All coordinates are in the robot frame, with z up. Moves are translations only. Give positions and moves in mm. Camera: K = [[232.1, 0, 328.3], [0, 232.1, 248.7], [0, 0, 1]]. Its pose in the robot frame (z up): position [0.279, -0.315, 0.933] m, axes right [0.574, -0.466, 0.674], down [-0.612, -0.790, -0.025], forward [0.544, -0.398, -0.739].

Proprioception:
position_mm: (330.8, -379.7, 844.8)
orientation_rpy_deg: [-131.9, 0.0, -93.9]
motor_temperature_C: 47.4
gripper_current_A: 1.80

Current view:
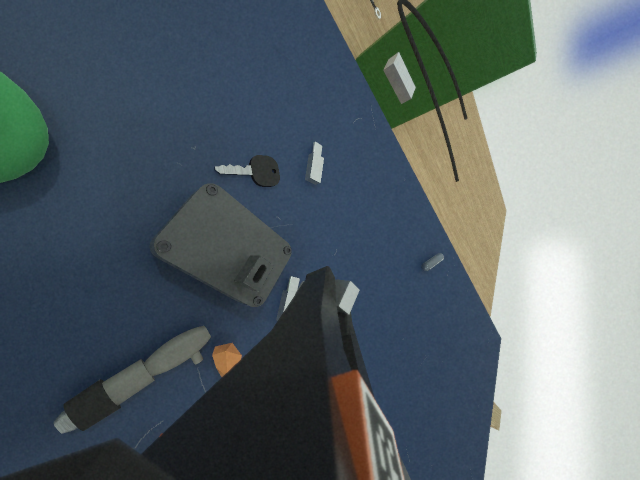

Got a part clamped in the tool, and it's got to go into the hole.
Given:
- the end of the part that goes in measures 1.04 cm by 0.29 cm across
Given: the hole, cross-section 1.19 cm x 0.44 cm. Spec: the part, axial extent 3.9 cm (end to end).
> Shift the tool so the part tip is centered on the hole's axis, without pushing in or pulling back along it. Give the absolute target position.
(326.8, -366.2, 844.8)
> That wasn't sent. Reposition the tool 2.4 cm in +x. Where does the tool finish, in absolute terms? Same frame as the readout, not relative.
(354.8, -379.7, 844.8)
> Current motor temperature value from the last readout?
47.4 C
